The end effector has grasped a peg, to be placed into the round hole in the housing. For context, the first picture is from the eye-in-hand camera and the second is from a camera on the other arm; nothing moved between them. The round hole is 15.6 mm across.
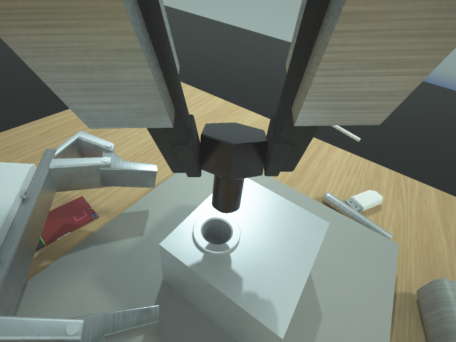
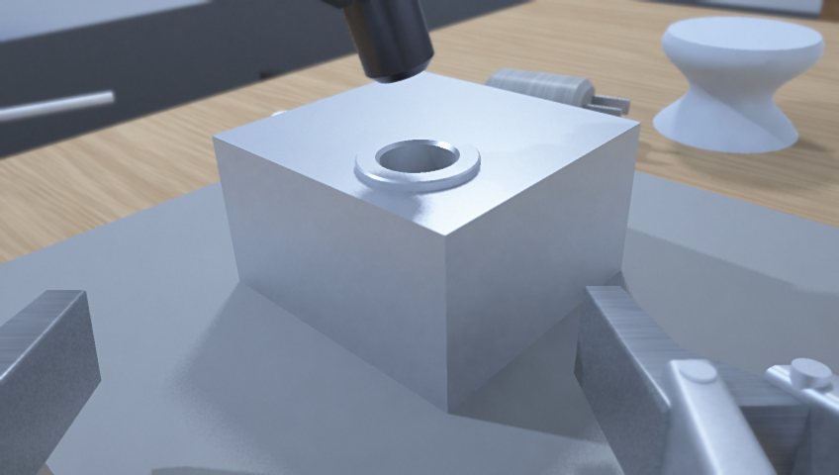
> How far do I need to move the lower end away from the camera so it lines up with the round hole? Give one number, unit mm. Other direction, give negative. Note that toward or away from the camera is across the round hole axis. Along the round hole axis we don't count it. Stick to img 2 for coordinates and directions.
-2.9
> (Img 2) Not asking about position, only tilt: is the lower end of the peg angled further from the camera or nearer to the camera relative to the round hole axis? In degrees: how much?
nearer, 2°
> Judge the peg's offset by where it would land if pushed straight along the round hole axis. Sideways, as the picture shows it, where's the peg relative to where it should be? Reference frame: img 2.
Too far left
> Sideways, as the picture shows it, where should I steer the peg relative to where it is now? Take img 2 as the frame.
Further right
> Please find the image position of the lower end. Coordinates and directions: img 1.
(225, 207)
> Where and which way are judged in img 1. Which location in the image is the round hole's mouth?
(217, 230)
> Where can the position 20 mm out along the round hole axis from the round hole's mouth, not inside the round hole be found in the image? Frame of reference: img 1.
(221, 206)
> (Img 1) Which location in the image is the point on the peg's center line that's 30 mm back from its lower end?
(232, 150)
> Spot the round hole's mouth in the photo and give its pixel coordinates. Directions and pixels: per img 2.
(417, 155)
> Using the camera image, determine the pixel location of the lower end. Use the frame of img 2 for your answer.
(402, 73)
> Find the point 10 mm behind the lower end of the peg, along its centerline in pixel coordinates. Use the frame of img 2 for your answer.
(386, 22)
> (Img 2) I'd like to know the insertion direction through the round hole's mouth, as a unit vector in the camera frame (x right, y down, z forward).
[0.03, 0.87, 0.49]
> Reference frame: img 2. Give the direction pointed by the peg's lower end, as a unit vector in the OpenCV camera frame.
[0.30, 0.84, 0.45]
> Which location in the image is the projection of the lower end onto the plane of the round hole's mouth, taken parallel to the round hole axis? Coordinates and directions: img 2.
(406, 150)
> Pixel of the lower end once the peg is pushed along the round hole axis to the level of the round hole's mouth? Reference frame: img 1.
(221, 226)
